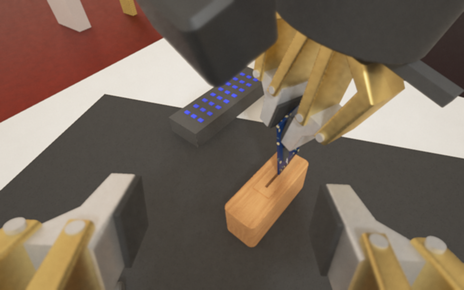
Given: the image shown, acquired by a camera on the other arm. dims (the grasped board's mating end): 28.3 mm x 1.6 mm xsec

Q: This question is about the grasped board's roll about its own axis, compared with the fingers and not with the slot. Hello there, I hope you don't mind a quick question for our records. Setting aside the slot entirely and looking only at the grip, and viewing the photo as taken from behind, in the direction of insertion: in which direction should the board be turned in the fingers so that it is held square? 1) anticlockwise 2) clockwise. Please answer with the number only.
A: 2

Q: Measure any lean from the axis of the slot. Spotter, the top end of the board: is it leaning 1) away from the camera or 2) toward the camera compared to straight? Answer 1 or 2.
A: 1

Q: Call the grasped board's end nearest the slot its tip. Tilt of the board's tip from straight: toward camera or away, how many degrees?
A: Toward, 3°

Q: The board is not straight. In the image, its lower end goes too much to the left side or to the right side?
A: right

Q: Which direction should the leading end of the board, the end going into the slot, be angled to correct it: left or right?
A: left

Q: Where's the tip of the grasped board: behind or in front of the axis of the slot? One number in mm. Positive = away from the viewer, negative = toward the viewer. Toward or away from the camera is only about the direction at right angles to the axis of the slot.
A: 11.2

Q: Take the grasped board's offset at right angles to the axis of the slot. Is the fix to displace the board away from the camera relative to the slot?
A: No
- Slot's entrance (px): [277, 173]
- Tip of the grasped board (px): [288, 162]
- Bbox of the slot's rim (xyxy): [264, 160, 290, 188]
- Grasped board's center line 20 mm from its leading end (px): [288, 142]
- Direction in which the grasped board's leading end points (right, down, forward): [0.11, 0.73, 0.67]
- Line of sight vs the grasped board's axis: 43°
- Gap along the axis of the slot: 1.1 mm
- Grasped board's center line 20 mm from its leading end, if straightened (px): [291, 143]
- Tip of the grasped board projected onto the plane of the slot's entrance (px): [288, 163]
